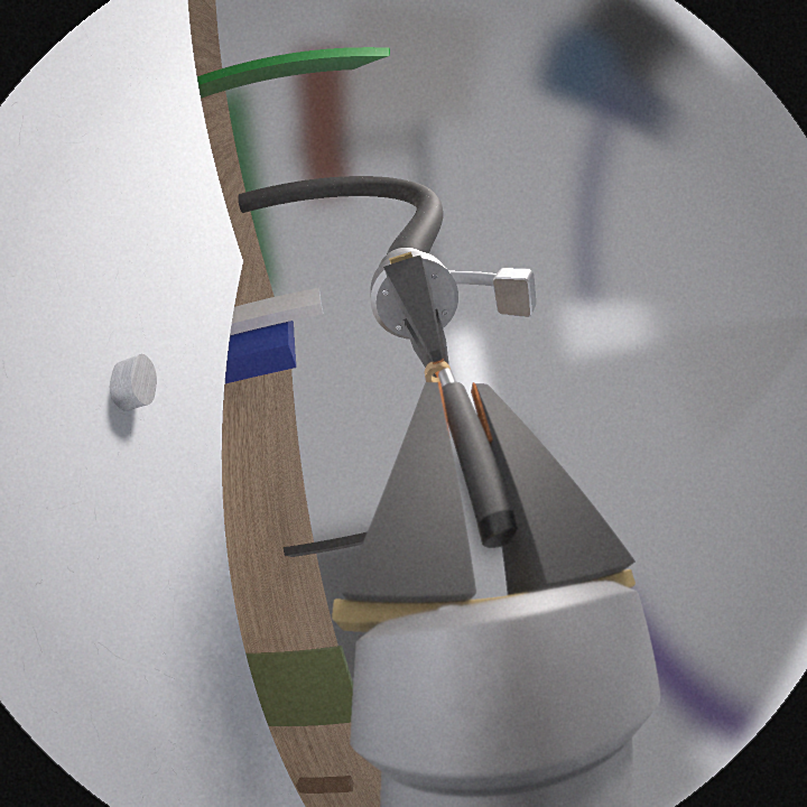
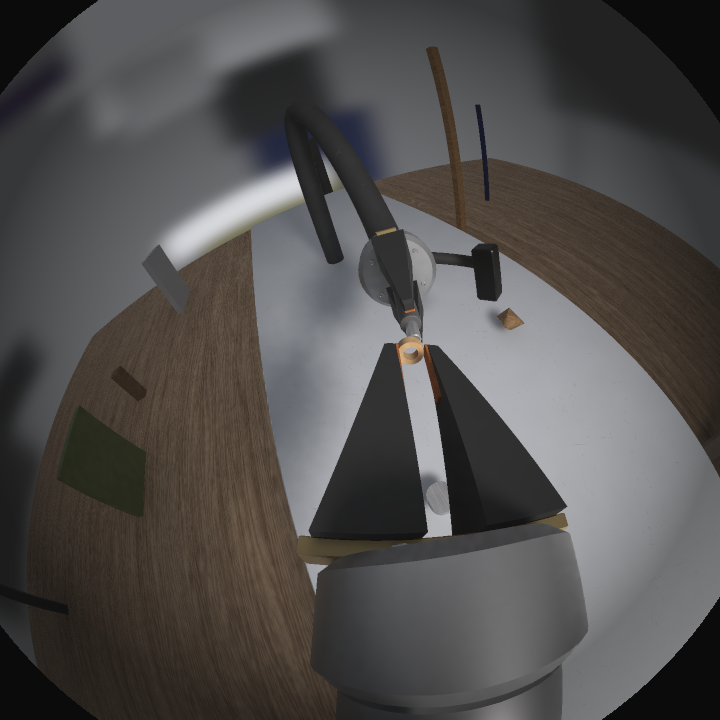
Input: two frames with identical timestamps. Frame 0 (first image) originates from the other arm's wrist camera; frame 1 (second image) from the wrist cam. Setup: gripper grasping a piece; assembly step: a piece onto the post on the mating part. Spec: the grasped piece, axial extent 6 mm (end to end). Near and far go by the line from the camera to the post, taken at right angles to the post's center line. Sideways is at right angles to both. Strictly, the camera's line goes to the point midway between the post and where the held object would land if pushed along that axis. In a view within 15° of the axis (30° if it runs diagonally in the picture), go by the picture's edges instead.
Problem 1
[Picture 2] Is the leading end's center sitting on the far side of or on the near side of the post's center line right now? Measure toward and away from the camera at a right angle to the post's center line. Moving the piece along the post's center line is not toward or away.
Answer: Far side
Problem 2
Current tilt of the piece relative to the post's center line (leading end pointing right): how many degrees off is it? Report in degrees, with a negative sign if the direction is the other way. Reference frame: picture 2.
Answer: 0
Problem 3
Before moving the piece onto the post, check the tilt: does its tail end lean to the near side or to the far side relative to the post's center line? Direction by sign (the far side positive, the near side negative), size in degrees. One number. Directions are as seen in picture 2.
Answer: -5
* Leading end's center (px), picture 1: [438, 378]
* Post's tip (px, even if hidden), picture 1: [445, 374]
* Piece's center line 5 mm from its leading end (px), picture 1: [437, 372]
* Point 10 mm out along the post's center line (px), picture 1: [441, 363]
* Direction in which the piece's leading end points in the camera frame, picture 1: [-0.01, 0.63, -0.78]
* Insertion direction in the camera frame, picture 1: [0.08, 0.63, -0.77]
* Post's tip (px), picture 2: [414, 340]
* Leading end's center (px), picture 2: [409, 347]
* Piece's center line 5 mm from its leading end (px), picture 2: [410, 352]
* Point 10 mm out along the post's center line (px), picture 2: [417, 351]
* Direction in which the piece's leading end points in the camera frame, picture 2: [0.08, -0.58, 0.81]
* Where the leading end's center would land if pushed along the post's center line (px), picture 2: [409, 345]
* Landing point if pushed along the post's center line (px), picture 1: [439, 380]
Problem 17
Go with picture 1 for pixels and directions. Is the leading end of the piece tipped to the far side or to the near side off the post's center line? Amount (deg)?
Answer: Near side, 2°
